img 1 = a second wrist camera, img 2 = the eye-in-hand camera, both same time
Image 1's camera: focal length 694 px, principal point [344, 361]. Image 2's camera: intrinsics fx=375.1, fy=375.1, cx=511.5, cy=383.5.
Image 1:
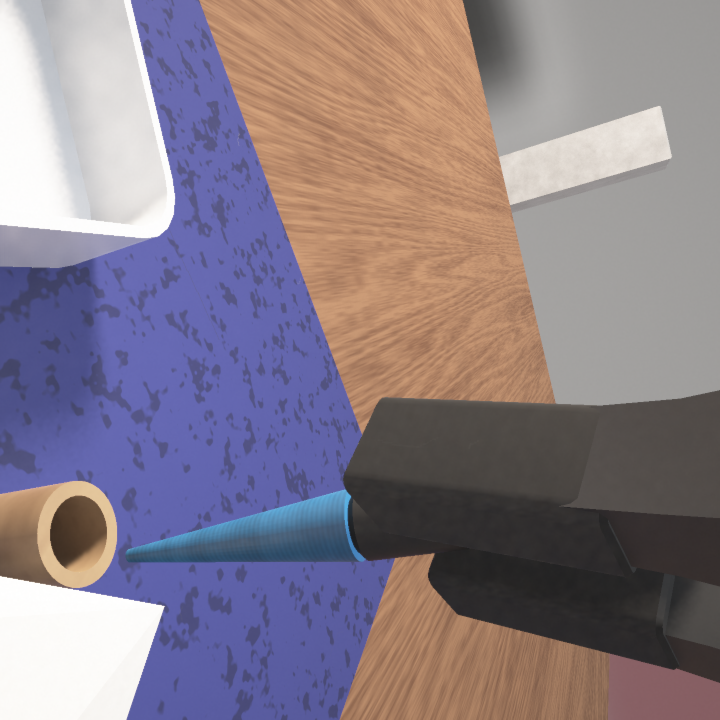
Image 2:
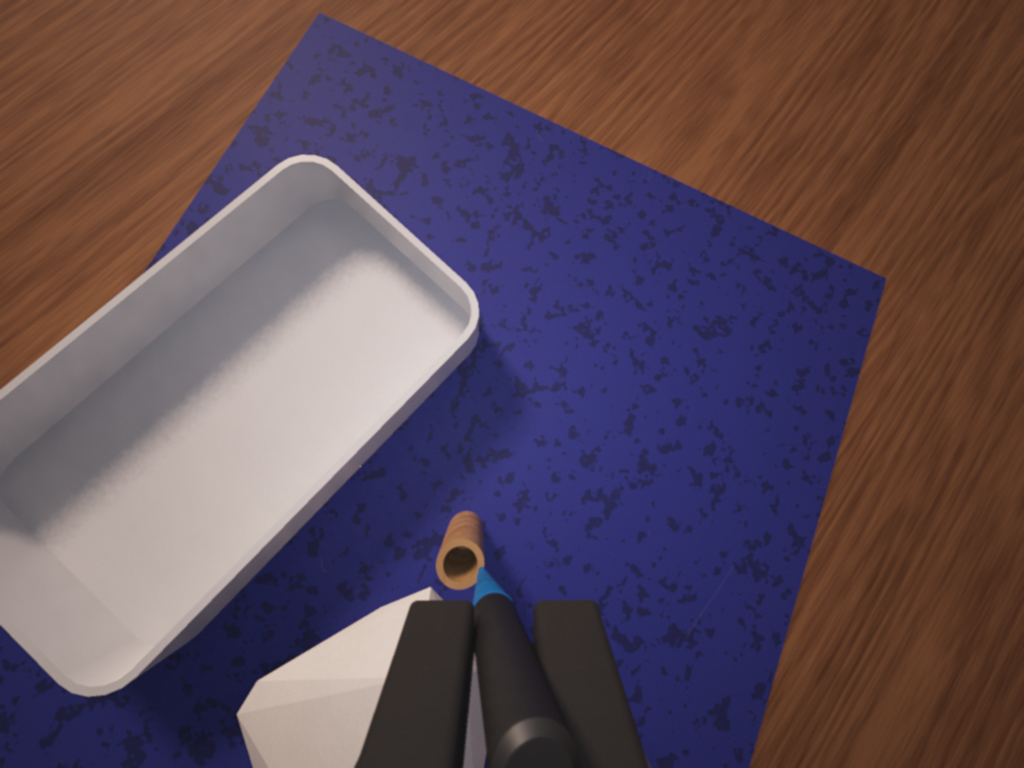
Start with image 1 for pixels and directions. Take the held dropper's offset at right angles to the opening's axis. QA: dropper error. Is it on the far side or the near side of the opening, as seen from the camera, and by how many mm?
Far side, 4.6 mm
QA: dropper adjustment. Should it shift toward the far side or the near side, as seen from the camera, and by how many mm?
Near side, 4.6 mm
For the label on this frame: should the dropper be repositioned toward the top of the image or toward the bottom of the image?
Top
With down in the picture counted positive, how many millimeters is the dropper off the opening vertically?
3.6 mm
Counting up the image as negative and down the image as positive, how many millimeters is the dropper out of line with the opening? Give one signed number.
+3.6 mm
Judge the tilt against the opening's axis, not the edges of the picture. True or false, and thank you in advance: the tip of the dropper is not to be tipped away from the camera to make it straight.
False
